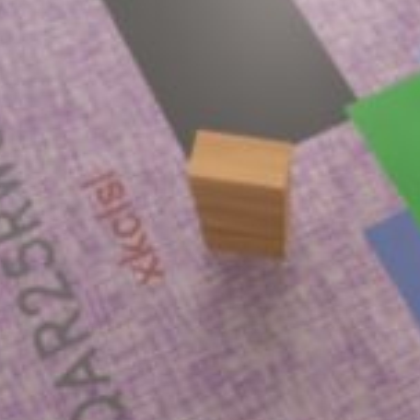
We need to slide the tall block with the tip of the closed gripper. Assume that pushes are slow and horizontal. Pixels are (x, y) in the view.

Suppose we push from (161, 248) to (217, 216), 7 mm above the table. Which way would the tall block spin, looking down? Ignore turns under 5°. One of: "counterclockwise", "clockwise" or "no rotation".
clockwise

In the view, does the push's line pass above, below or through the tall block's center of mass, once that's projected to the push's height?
Above it

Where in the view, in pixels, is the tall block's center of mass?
(244, 200)

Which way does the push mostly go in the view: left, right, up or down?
right
